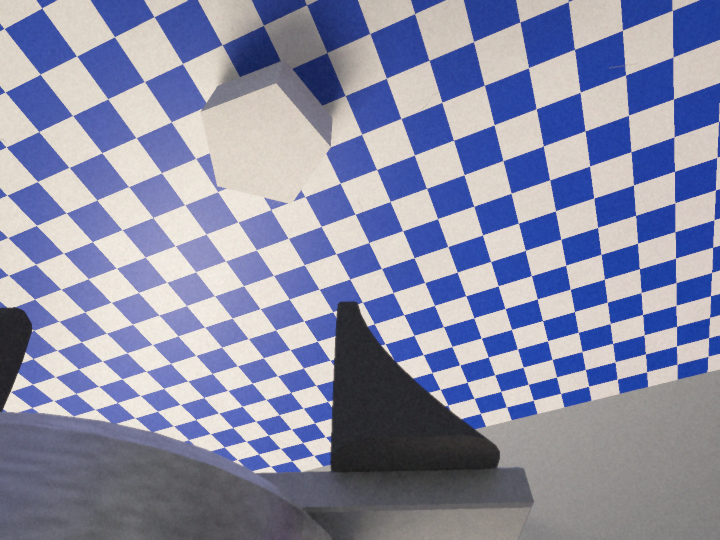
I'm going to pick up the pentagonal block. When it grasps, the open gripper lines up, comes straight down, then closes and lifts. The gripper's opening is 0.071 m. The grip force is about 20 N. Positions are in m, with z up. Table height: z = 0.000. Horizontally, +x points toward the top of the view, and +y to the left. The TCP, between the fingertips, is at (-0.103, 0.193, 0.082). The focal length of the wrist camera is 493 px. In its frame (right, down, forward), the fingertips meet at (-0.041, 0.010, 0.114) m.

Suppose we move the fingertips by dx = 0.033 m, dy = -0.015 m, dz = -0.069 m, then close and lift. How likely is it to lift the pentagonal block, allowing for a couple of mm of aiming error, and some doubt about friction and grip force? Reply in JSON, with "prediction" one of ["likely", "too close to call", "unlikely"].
{"prediction": "too close to call"}

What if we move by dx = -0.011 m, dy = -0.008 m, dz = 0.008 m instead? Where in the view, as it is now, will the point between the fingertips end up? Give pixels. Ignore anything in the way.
(219, 373)

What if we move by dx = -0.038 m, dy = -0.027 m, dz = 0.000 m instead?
(312, 414)

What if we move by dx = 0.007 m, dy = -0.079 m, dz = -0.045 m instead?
(487, 189)

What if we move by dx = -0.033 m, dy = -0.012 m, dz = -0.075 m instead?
(282, 245)

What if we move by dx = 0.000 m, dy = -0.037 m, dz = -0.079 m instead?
(344, 161)
